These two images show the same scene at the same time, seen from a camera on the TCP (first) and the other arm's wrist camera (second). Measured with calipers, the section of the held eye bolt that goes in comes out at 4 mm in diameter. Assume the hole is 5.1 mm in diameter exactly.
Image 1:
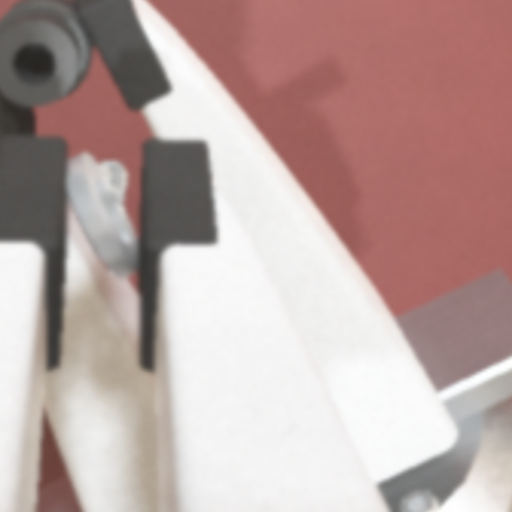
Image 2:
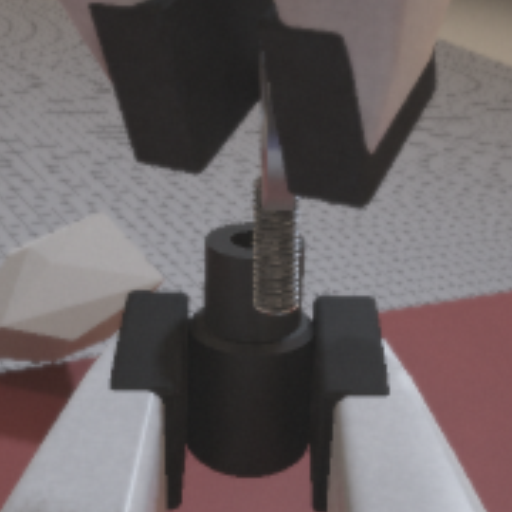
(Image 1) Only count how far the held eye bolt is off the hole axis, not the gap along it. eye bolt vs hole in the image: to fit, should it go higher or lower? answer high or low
high
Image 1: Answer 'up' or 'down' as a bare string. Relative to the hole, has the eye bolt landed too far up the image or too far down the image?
down
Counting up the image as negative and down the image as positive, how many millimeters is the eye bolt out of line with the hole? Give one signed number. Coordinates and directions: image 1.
+13.4 mm
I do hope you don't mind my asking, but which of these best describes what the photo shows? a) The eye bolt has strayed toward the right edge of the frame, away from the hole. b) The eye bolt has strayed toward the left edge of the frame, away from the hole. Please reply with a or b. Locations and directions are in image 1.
a
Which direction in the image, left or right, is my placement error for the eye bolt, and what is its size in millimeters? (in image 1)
Right, 8.8 mm
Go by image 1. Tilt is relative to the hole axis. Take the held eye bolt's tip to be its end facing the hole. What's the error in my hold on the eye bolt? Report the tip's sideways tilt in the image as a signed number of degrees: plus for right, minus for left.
2.8°
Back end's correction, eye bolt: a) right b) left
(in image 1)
a
